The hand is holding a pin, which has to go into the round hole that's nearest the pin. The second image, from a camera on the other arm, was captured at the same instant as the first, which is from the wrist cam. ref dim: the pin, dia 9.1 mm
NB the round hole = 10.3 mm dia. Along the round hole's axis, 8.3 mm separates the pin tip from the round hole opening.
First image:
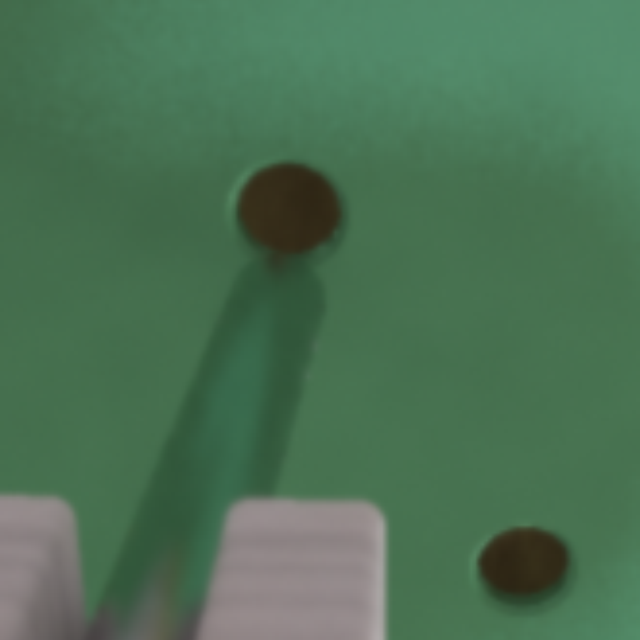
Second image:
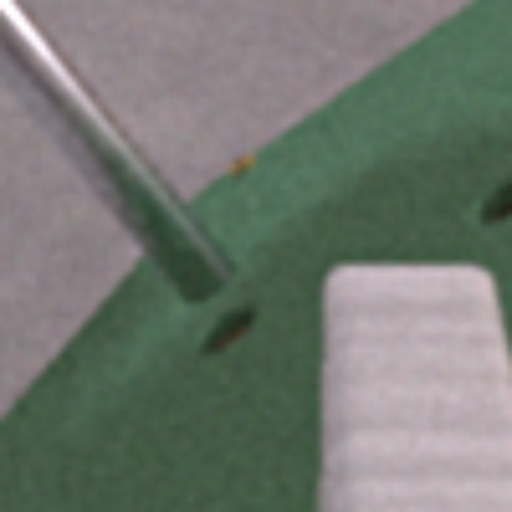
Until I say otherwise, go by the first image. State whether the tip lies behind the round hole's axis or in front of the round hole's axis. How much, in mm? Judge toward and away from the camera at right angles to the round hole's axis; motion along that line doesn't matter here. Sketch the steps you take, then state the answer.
The first image: tip at [279, 297], round hole at [287, 215]
The second image: tip at [211, 285], round hole at [225, 329]
Let g be the gap along the axis, d the offset away from the first image's camera, and s the offset to the right in the first image
s ≈ 1.2 mm
In the first image it looks 7.6 mm out along the axis: 0.34 g + 0.94 d - 0.01 s = 7.6
In the second image it looks 6.1 mm out along the axis: 0.94 g - 0.34 d + 0.07 s = 6.1
Solving: g = 8.2 mm, d = 5.1 mm
=> 5.1 mm behind
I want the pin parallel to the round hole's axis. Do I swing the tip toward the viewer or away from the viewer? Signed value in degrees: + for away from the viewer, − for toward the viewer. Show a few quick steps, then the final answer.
Tip at [279, 297]
50 mm back along its center line: [179, 587]
If it were straight, that would be at [208, 588]
The difference has a component of 6.8 px away from the viewer
At about 12.73 px/mm, that's 6.8 / 12.73 = 0.5 mm
Its back end leans asin(0.5 / 50) = 1° that way, so its tip points toward the viewer
=> 1
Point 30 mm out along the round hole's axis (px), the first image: [254, 338]
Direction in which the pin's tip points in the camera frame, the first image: [0.06, -0.46, 0.89]
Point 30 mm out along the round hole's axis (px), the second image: [102, 168]
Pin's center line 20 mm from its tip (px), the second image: [124, 178]
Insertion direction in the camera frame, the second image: [0.56, 0.77, 0.30]
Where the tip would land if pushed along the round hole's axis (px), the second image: [245, 329]
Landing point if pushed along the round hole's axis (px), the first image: [287, 266]
